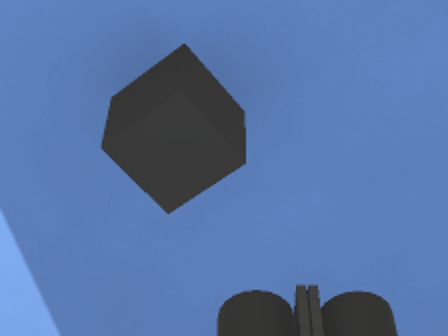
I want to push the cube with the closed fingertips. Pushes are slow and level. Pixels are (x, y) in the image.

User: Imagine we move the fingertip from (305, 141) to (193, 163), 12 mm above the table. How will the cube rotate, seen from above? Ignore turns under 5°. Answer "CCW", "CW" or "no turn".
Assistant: CW
